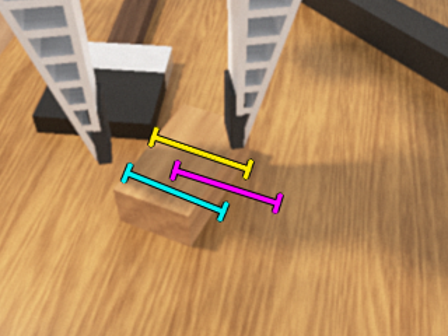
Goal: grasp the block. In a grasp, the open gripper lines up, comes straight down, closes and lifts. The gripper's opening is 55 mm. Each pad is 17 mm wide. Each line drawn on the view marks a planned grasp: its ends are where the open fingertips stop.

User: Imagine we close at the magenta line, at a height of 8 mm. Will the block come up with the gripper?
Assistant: No
